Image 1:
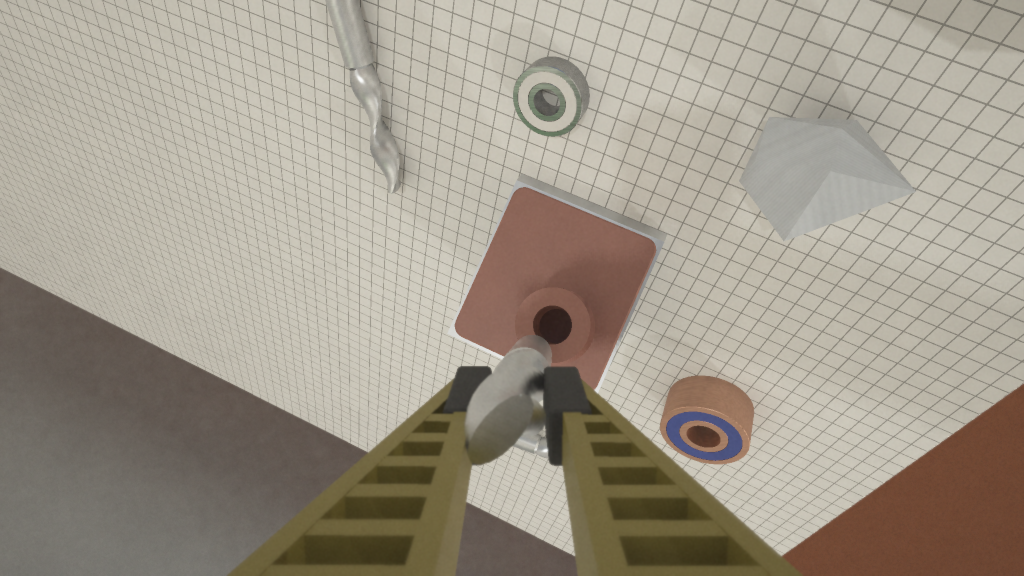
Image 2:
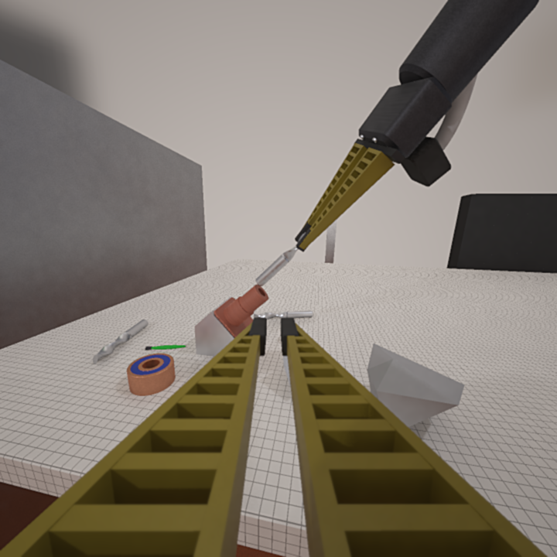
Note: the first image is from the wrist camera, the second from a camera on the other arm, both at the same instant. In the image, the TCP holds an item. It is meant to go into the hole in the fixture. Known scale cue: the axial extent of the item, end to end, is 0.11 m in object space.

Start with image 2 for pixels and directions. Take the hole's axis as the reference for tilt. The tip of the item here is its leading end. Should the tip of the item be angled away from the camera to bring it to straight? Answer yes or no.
no
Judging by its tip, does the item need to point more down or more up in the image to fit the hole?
up
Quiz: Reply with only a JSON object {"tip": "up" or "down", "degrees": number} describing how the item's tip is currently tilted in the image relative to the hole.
{"tip": "down", "degrees": 2.2}
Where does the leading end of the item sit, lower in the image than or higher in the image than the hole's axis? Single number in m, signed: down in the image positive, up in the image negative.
-0.0115
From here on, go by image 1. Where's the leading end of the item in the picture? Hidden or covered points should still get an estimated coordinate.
(532, 354)
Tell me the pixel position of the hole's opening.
(552, 324)
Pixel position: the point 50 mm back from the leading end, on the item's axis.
(523, 374)
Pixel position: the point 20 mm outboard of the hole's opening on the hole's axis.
(548, 323)
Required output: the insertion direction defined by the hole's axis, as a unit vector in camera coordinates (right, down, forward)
[0.11, 0.09, 0.99]
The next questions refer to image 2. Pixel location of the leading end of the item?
(258, 283)
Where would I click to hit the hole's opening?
(261, 292)
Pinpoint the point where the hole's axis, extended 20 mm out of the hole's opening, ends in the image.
(273, 282)
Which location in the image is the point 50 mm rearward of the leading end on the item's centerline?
(286, 257)
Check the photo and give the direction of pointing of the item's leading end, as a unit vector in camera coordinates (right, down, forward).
[-0.70, 0.62, 0.36]
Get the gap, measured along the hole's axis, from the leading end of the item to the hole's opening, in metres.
0.0041 m
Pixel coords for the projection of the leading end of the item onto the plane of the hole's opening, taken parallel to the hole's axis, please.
(256, 285)
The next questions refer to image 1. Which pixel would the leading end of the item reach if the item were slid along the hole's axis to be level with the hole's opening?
(533, 353)
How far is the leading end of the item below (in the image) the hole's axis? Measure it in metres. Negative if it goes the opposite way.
0.0097
